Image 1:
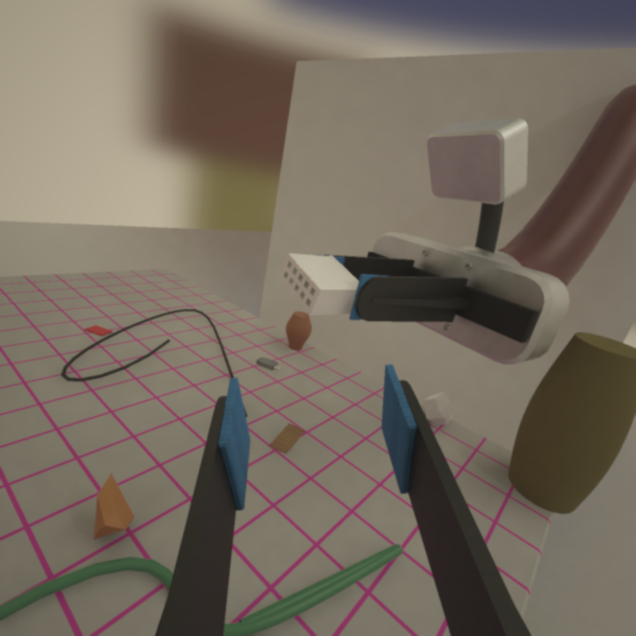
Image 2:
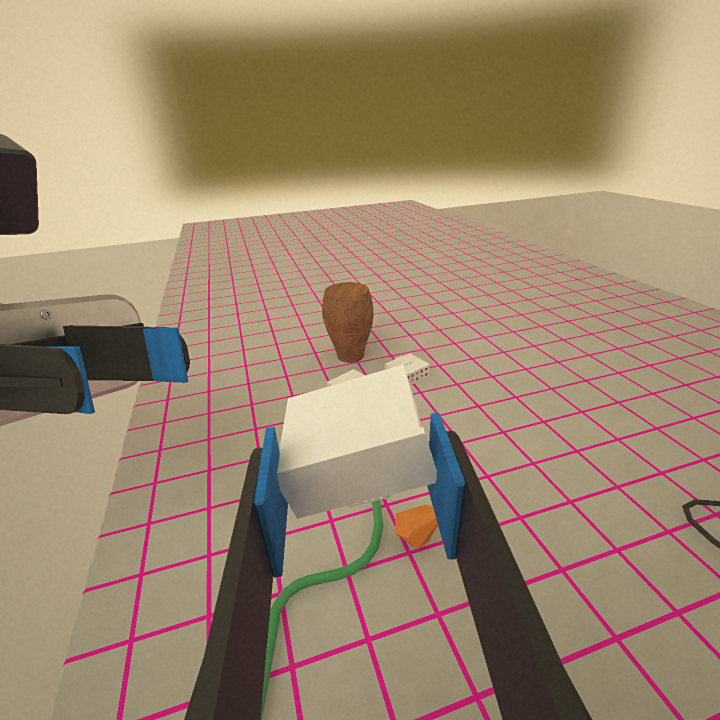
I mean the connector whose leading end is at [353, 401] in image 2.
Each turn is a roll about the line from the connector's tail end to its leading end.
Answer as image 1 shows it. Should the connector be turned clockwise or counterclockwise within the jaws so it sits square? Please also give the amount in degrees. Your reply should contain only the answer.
15° counterclockwise
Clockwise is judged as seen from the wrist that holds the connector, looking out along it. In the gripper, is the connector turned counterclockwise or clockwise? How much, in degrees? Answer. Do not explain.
15° counterclockwise
